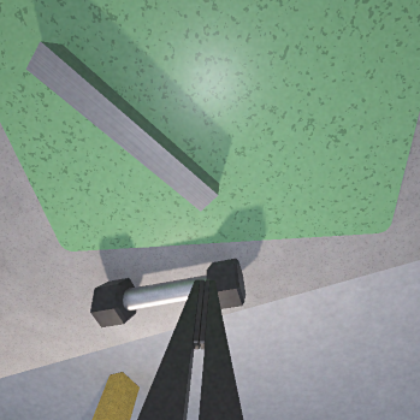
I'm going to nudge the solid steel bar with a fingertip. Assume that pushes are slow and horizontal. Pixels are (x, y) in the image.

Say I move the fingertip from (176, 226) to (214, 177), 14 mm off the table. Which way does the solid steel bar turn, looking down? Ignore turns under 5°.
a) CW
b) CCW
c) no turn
b
